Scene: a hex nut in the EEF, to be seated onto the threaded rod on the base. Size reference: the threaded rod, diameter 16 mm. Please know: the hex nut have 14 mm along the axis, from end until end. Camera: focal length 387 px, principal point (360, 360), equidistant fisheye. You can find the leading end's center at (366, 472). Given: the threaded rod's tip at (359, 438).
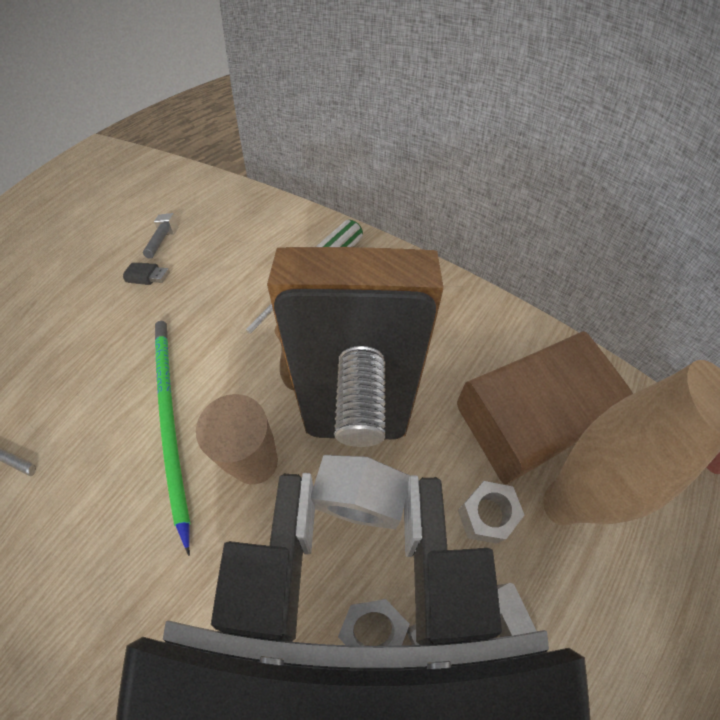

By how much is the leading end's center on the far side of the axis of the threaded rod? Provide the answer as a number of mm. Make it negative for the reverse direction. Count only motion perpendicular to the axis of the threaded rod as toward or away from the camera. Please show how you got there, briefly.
Leading end at (366, 472), threaded rod at (359, 438)
Gap along the axis ≈ 10.2 mm
Pushed straight on, it lands at (367, 441)
Its miss has a component of 3.6 px farther from the camera
Scale that way ≈ 1.24 px/mm
Offset = 3.6 / 1.24 = 2.9 mm
Answer: 2.9
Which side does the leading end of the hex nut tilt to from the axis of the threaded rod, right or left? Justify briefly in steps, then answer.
Leading end at (366, 472)
10 mm back along its center line: (358, 503)
If it were straight, that would be at (365, 504)
The difference has a component of 7.7 px left
At about 3.42 px/mm, that's 7.7 / 3.42 = 2.3 mm
Its tail end leans asin(2.3 / 10) = 13° that way, so its leading end points right
Answer: Right
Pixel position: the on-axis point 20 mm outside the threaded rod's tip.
(358, 501)
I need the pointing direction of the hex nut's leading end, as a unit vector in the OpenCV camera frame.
[0.25, -0.80, 0.54]
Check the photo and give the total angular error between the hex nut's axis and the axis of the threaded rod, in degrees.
13 degrees
